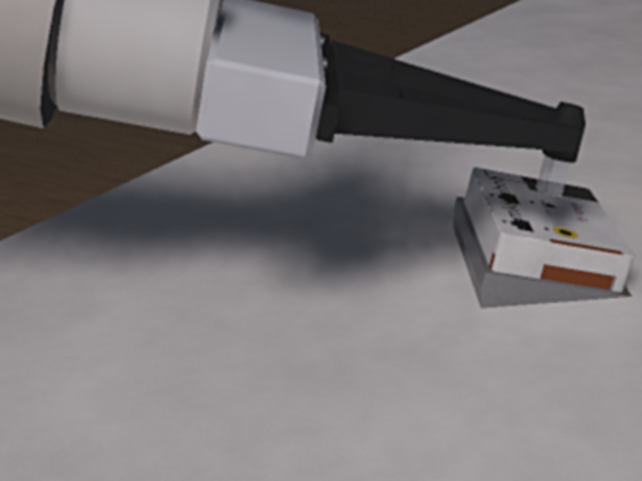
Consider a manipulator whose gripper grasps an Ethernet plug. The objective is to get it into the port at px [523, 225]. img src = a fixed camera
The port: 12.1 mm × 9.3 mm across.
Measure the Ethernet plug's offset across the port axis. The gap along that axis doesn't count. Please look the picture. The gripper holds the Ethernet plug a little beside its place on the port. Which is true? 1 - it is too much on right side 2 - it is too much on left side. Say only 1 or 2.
1
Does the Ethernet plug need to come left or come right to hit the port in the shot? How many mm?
Left, 6.7 mm
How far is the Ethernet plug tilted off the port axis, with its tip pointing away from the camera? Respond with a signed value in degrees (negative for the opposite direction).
-8
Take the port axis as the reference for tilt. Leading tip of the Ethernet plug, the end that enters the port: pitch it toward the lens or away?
Away
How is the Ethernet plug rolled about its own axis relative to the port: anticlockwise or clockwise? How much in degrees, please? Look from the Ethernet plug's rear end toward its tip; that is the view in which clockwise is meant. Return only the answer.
0 degrees
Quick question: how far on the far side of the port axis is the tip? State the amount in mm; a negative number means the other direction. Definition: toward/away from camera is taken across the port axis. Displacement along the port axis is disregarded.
-1.0
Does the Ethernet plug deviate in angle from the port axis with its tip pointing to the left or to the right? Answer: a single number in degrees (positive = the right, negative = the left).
2
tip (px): x=549, y=193
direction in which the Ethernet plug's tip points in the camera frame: [-0.22, 0.94, 0.27]
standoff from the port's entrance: 17.1 mm
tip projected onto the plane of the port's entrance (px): x=538, y=230
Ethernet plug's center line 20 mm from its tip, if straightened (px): x=563, y=147
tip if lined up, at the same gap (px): x=534, y=187
